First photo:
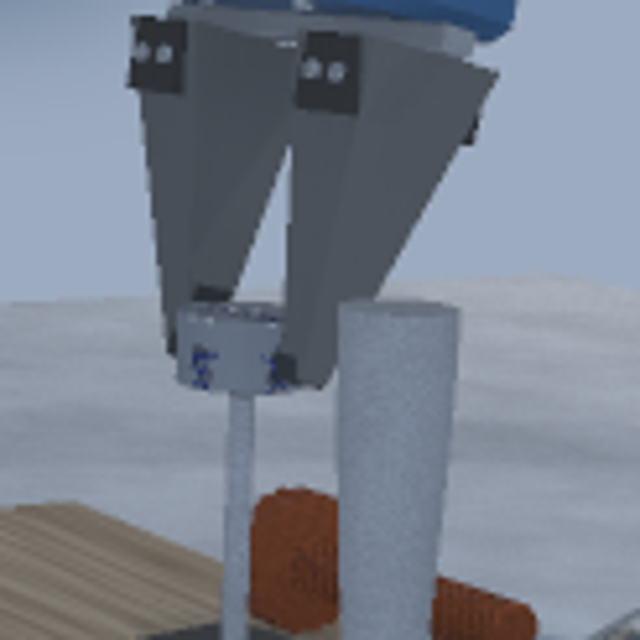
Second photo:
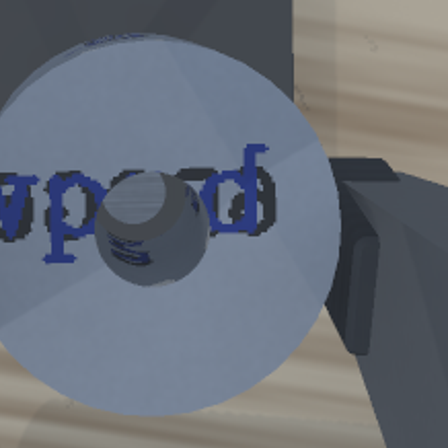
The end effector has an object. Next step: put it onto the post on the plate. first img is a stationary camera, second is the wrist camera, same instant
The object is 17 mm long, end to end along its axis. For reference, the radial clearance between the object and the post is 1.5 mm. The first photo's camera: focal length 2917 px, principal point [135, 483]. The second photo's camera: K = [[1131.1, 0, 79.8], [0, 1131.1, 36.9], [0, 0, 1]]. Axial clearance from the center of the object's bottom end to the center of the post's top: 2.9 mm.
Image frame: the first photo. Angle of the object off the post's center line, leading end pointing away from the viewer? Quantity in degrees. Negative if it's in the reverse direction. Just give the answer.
0
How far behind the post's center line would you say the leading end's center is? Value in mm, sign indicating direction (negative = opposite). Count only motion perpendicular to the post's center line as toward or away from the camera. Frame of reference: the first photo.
0
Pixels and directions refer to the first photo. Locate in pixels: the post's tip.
[242, 394]
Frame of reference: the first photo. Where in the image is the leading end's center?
[240, 382]
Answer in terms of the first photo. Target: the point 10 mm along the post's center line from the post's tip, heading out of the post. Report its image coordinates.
[243, 351]
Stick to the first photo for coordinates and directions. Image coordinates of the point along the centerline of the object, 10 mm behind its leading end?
[242, 339]
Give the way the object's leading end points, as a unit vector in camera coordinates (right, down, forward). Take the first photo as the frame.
[-0.03, 0.98, 0.21]
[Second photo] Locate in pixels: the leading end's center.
[137, 192]
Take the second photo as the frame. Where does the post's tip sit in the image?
[133, 192]
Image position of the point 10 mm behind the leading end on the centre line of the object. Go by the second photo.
[145, 213]
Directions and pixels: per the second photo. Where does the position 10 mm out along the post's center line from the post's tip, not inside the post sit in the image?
[142, 212]
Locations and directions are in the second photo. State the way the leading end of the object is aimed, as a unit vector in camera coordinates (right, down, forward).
[-0.02, -0.04, 1.00]
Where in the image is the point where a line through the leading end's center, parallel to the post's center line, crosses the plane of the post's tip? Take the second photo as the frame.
[135, 187]
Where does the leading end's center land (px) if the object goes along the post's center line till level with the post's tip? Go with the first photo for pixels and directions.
[240, 395]
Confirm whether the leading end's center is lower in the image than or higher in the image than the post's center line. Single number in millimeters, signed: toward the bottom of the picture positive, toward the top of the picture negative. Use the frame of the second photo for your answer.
0
